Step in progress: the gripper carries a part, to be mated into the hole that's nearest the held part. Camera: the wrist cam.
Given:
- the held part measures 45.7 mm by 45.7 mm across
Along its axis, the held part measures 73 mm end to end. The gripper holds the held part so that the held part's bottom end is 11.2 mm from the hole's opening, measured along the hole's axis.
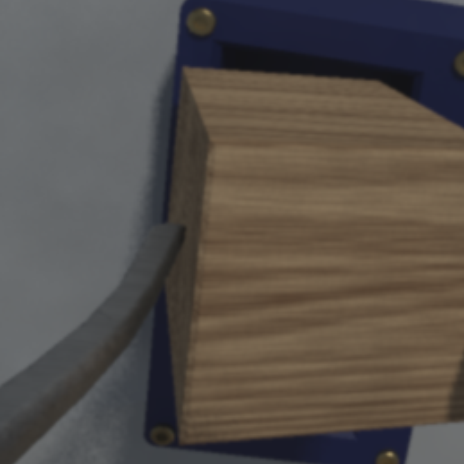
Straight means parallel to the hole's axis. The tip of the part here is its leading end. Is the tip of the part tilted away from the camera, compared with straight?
Yes

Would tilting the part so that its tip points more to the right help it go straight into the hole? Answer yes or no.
yes

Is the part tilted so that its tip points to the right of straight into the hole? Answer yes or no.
no
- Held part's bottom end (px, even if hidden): x=273, y=169
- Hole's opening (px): x=306, y=151
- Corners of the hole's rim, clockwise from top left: x=220, y=48, x=414, y=78, x=384, y=245, x=202, y=220
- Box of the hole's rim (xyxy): [202, 48, 414, 245]
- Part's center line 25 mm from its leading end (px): x=292, y=200
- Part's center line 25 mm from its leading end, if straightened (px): x=255, y=224
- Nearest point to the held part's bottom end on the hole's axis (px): x=300, y=172
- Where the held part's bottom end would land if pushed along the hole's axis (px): x=280, y=148
